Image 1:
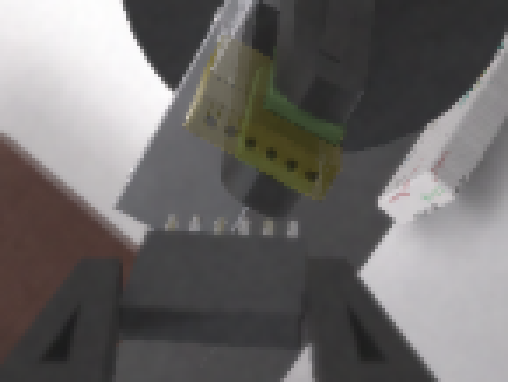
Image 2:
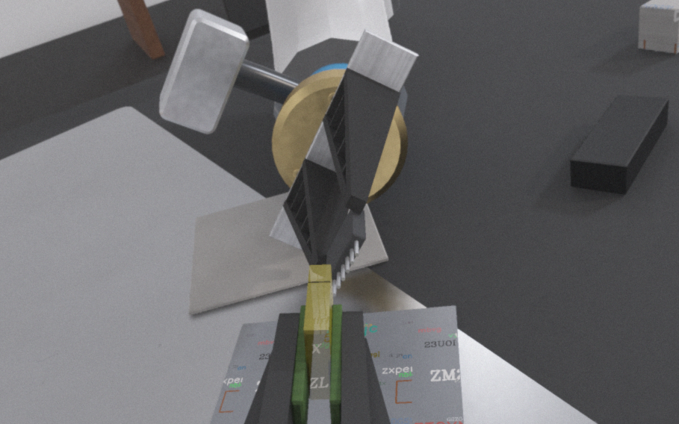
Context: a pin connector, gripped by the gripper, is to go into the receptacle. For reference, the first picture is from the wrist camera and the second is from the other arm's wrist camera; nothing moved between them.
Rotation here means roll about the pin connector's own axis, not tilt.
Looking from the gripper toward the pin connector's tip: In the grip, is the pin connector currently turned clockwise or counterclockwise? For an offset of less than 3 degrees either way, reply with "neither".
neither

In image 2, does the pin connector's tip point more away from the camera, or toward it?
Toward
